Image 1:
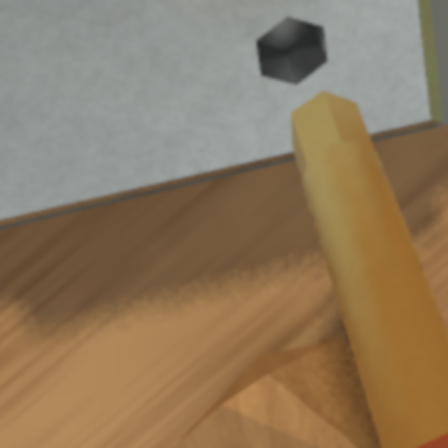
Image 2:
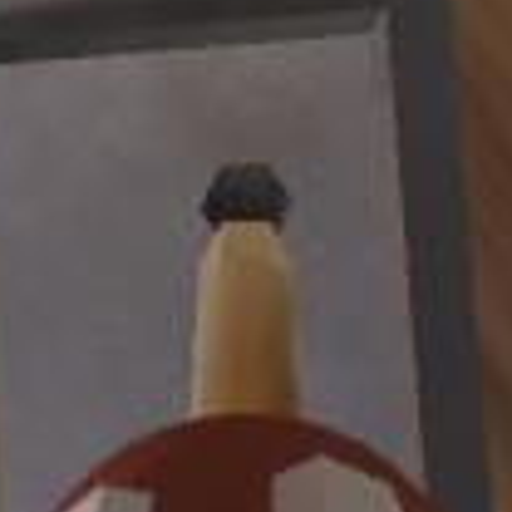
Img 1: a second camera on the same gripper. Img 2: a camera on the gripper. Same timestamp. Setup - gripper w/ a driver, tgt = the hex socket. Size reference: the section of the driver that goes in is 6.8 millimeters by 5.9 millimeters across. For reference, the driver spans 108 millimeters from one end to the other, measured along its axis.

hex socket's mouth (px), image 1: (292, 51)
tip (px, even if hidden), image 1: (323, 122)
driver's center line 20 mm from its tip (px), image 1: (364, 239)
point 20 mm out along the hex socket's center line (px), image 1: (325, 149)
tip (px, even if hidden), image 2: (246, 260)
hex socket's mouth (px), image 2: (247, 205)
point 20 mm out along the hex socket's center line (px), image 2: (247, 289)
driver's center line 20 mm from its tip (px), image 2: (246, 360)
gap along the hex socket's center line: 15.3 mm
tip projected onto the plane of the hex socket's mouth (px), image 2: (246, 198)
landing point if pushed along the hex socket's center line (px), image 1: (298, 49)
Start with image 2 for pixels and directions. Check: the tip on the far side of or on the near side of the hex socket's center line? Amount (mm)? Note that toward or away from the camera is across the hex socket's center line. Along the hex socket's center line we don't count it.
0.6 mm to the near side
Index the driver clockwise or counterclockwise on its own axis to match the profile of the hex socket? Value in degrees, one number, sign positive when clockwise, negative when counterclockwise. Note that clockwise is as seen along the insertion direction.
-5
